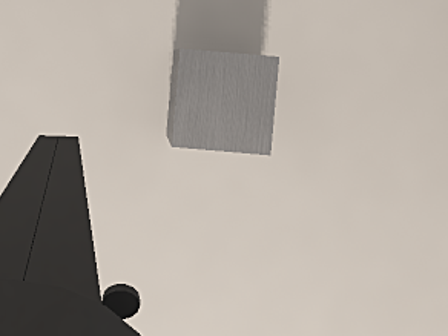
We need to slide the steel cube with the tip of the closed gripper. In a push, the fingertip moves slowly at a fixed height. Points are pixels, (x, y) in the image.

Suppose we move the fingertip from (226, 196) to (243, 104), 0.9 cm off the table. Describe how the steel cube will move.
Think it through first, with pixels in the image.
In the image, it goes mostly up.
The center of mass is at (218, 98).
The push's line passes right of the center of mass.
Pushing up, right of the center of mass, turns it counterclockwise.
Answer: It slides, and turns counterclockwise by about 25° (seen from above).
